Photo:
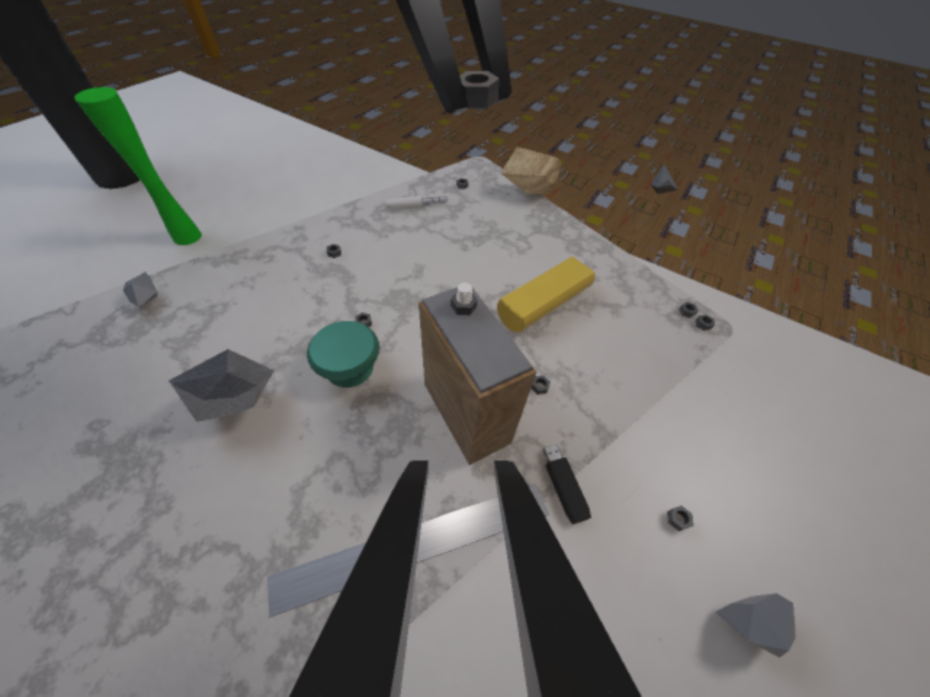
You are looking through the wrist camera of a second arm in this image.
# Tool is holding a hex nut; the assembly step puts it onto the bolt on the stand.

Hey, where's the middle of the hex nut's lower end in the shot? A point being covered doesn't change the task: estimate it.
[476, 101]
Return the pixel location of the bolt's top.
[464, 287]
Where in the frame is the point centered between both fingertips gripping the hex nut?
[480, 105]
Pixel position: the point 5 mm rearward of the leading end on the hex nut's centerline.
[476, 84]
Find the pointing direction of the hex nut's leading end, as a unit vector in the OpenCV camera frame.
[0.02, 0.59, 0.81]
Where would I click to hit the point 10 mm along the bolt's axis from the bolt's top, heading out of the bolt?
[465, 273]
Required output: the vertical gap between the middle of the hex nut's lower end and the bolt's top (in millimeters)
90.2
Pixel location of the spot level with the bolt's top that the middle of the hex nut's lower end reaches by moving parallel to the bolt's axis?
[465, 287]
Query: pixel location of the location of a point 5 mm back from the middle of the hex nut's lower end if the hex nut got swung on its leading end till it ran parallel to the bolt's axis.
[477, 84]
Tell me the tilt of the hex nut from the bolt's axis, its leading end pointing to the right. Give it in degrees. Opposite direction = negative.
4
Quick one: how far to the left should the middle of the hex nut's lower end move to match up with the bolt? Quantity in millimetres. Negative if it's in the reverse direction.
0.1
